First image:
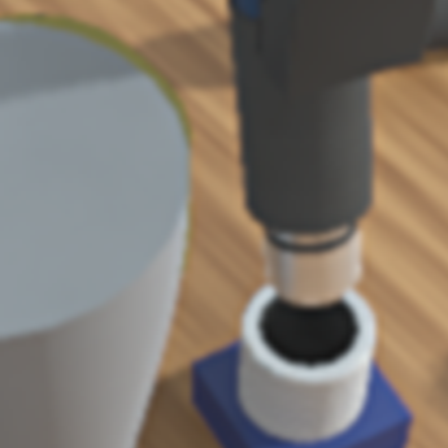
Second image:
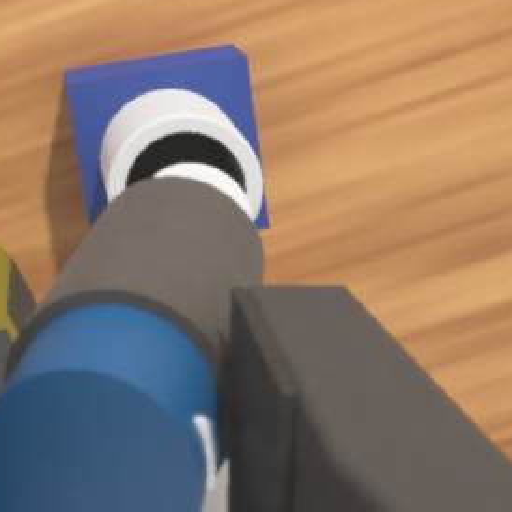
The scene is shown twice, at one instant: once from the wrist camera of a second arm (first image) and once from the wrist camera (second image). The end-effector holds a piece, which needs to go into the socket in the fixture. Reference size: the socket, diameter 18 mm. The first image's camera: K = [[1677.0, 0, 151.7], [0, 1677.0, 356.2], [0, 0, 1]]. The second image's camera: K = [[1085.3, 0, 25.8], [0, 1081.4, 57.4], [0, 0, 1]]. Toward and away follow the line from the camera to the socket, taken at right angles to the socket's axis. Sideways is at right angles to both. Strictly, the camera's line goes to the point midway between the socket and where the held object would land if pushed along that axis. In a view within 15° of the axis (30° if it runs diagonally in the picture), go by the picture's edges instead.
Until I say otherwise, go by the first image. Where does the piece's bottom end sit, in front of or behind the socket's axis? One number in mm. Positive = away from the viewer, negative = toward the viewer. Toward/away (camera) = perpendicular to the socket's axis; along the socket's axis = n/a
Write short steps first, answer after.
The first image: tip at [312, 275], socket at [308, 326]
The second image: tip at [193, 218], socket at [185, 190]
Let g be the gap along the axis, d the offset away from the first image's camera, and s the offset to the right in the first image
s ≈ -0.3 mm
In the first image it looks 8.5 mm out along the axis: 0.59 g + 0.81 d = 8.5
In the second image it looks 3.8 mm out along the axis: 0.31 g - 0.76 d - 0.57 s = 3.8
Solving: g = 13.4 mm, d = 0.7 mm
So: 0.7
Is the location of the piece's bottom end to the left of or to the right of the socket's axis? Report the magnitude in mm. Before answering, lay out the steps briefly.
Tip at [312, 275], socket at [308, 326]
Gap along the axis ≈ 13.6 mm
Pushed straight in, it lands at [307, 322]
Its miss has a component of 1.8 px to the left
Scale that way ≈ 5.76 px/mm
Offset = 1.8 / 5.76 = 0.3 mm
So: left, 0.3 mm
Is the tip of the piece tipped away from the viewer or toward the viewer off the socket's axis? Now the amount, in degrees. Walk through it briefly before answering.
If it were straight, the piece would be seen about 38° from end-on
It's seen about 51° from end-on
Its rear end leans 51 - 38 = 13° away from the viewer, so its tip points toward the viewer
So: toward, 13 degrees
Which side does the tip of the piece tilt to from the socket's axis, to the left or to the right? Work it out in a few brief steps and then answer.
Tip at [312, 275]
30 mm back along its center line: [304, 125]
If it were straight, that would be at [326, 156]
The difference has a component of 25.8 px to the left
At about 6.5 px/mm, that's 25.8 / 6.5 = 4.0 mm
Its rear end leans asin(4.0 / 30) = 8° that way, so its tip points to the right
So: right
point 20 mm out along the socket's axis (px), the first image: [317, 255]
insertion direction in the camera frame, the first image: [0.01, 0.57, 0.82]
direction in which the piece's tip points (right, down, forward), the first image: [0.10, 0.75, 0.65]
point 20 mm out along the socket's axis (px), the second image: [206, 233]
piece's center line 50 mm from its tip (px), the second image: [124, 385]
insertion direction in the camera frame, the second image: [0.01, -0.16, 0.99]
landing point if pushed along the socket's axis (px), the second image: [180, 190]
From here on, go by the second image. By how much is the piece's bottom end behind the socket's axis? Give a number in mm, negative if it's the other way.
-0.4
